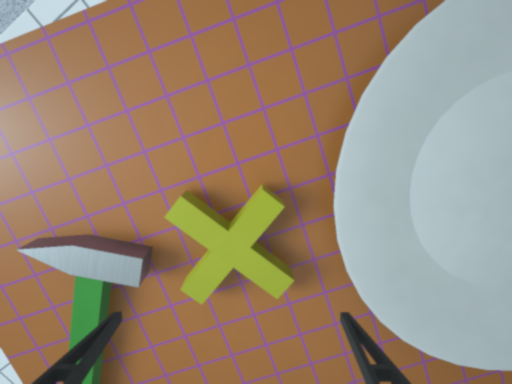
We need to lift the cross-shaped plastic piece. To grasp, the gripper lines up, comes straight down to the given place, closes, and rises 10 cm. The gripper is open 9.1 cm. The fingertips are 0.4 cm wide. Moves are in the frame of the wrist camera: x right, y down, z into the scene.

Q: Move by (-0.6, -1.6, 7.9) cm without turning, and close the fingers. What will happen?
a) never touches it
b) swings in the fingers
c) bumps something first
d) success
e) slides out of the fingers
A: d

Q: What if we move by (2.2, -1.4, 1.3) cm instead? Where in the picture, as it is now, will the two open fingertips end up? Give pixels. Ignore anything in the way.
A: (182, 274) and (380, 274)

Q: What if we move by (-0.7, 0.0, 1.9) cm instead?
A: (124, 299) and (313, 299)
